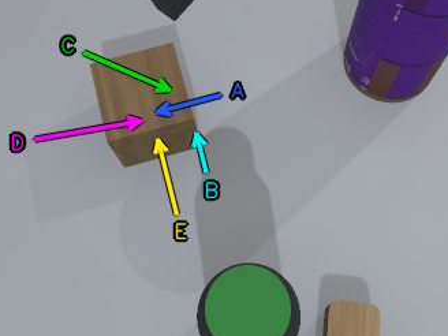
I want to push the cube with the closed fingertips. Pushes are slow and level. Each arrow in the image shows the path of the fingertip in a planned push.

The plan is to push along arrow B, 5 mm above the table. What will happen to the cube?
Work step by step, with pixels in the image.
The push goes from (206, 171) to (196, 134).
In the image, it goes mostly up.
The center of mass is at (147, 107). Projected to the push's height, it's at (152, 118).
The push's line passes right of the center of mass.
Pushing up, right of the center of mass, turns it counterclockwise.
Answer: It slides, and turns counterclockwise by about 20° (seen from above).
